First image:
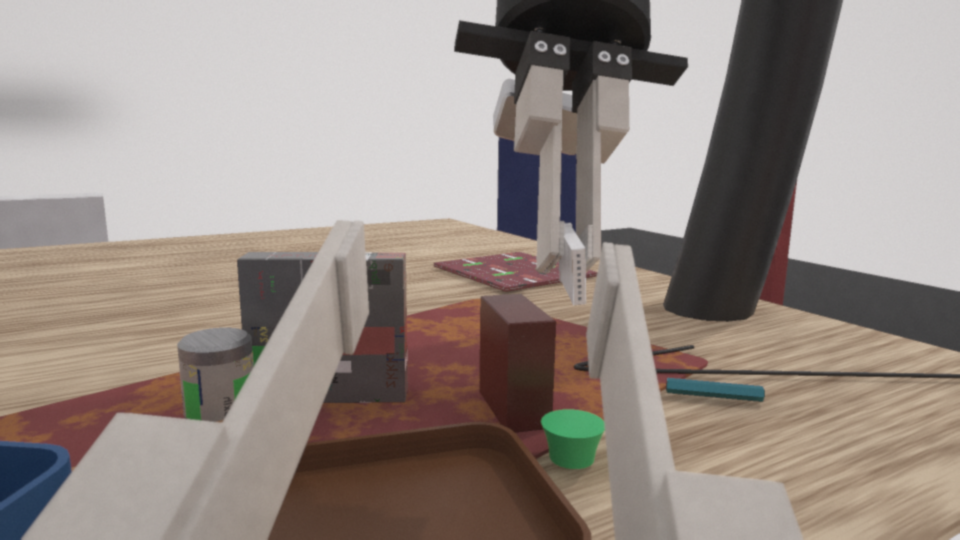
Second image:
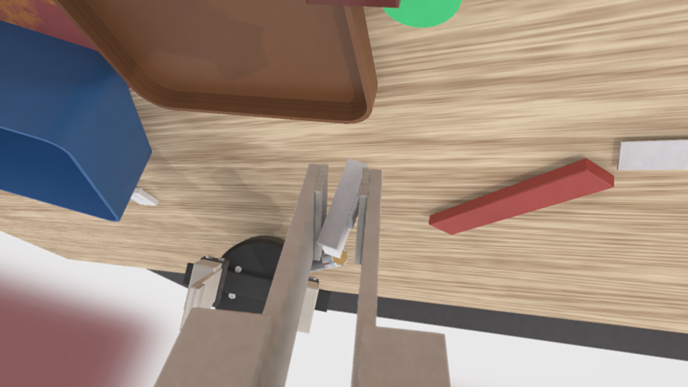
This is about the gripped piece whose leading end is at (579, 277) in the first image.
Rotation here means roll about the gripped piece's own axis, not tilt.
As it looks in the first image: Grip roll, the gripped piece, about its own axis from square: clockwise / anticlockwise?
Anticlockwise
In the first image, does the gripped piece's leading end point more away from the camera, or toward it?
Toward
